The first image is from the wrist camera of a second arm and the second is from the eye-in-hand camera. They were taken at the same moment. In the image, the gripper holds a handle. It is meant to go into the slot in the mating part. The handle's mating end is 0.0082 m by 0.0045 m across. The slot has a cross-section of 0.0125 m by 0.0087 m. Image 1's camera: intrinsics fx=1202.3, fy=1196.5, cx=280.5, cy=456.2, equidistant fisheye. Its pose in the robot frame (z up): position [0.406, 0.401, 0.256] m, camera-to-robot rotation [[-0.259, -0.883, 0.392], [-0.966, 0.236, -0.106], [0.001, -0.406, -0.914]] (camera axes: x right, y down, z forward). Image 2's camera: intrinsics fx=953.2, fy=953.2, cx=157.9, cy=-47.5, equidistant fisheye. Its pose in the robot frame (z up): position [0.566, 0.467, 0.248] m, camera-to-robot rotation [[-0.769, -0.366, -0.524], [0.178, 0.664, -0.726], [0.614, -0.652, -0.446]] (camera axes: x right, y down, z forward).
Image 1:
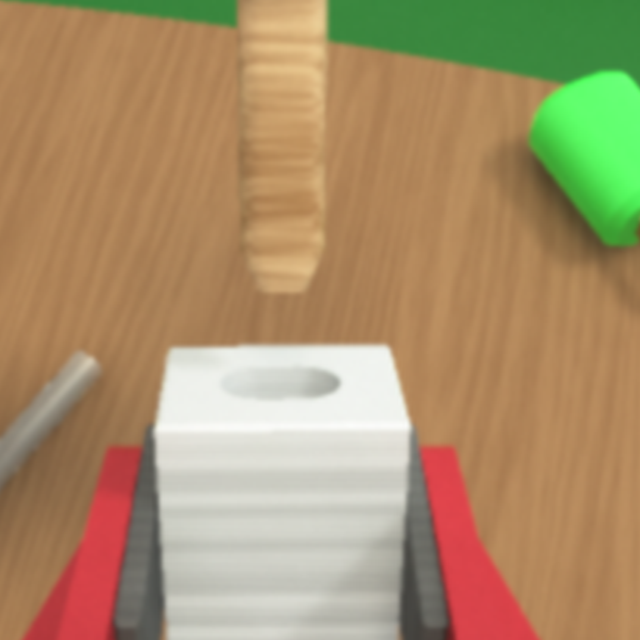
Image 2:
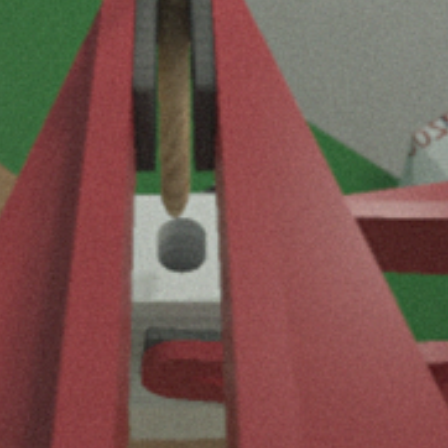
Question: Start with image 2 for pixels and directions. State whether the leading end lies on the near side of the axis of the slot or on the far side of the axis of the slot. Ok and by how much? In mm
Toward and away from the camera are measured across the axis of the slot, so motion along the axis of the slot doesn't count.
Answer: 0 mm

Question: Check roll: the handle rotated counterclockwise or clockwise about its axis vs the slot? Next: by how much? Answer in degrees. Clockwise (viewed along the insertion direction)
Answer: 0°

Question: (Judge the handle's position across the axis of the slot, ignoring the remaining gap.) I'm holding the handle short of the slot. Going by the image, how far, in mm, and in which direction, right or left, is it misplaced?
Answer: 1 mm, left

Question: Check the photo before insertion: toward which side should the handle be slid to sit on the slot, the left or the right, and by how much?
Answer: The right, 1 mm

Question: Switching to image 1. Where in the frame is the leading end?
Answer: (282, 287)

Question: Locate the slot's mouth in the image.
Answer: (280, 382)

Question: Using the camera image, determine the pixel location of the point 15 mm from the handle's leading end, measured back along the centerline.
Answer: (281, 141)

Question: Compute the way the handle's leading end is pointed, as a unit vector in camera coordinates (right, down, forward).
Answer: [0.00, 0.89, 0.46]

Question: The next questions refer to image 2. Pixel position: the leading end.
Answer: (174, 206)

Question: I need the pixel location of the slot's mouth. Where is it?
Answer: (181, 244)

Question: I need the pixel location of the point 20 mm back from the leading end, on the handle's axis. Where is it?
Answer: (174, 119)

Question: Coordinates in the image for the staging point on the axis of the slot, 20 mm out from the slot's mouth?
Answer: (181, 165)

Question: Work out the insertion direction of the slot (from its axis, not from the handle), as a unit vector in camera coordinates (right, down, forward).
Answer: [0.02, 0.84, 0.55]

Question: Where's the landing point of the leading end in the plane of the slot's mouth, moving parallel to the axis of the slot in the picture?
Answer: (175, 243)

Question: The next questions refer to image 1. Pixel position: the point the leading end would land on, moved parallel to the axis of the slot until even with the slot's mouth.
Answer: (282, 378)

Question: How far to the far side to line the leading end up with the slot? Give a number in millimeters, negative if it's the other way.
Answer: -1
